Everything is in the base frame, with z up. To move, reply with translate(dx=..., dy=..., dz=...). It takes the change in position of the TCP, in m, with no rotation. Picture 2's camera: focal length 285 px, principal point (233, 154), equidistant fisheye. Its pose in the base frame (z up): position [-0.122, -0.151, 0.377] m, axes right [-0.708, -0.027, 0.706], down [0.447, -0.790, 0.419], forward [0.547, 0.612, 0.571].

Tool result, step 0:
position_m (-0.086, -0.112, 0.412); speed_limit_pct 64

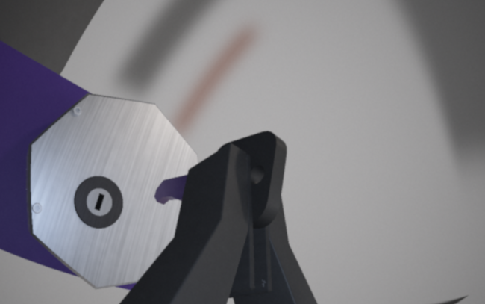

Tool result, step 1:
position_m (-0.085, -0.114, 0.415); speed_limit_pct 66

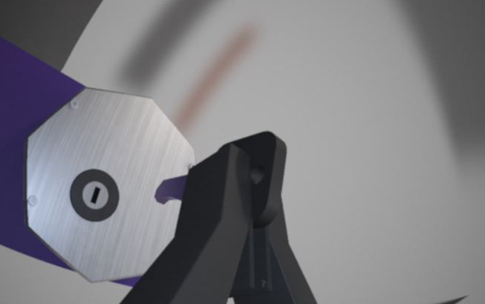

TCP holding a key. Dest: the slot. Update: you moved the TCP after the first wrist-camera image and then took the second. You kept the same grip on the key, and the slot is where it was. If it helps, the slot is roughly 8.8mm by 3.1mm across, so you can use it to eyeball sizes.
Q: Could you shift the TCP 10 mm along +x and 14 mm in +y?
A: translate(dx=0.010, dy=0.014, dz=0.000)
